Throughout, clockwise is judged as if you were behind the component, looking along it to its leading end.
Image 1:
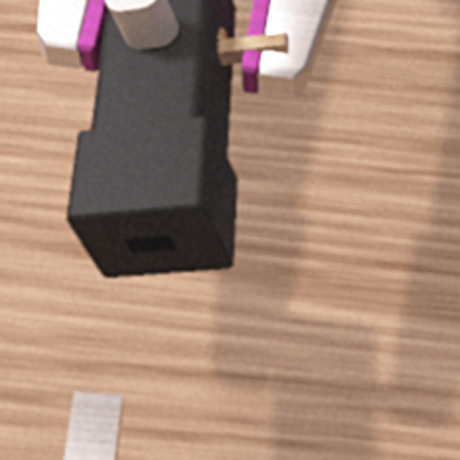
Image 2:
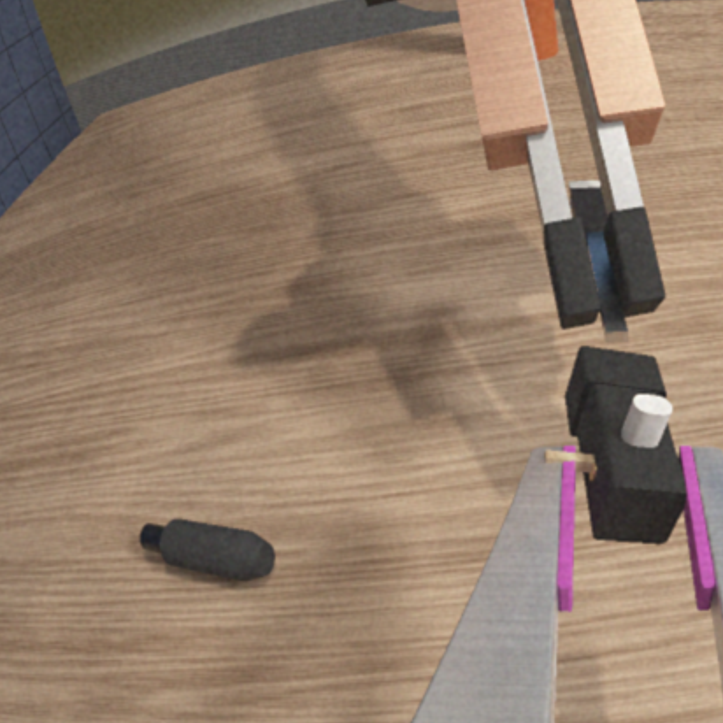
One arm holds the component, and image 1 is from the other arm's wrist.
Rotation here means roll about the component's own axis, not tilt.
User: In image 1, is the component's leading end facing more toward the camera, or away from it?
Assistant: toward
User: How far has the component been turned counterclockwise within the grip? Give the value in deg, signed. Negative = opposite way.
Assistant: -15
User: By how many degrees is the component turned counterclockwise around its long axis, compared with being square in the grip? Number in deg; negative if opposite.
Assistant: -15
